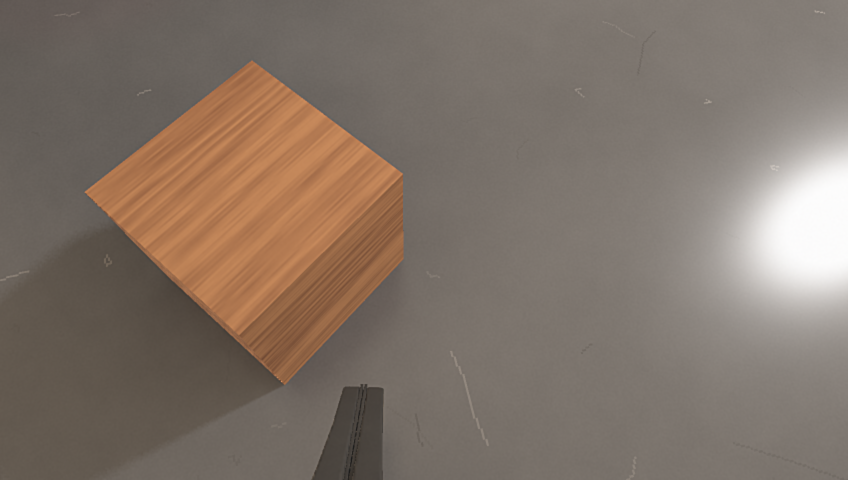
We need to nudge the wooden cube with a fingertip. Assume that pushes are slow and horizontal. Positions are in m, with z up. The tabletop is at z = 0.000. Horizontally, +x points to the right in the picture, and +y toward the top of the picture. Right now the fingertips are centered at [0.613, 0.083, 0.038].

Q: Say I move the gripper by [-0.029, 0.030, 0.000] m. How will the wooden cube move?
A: It slides, and turns clockwise by about 20° (seen from above).

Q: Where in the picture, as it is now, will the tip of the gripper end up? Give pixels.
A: [246, 271]

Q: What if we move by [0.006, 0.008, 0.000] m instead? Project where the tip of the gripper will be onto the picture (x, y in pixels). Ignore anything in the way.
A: [394, 360]

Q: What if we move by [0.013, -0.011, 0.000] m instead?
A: [423, 450]

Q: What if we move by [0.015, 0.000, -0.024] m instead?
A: [429, 415]

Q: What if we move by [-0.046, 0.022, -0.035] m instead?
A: [213, 341]

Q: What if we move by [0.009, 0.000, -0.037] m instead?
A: [404, 422]
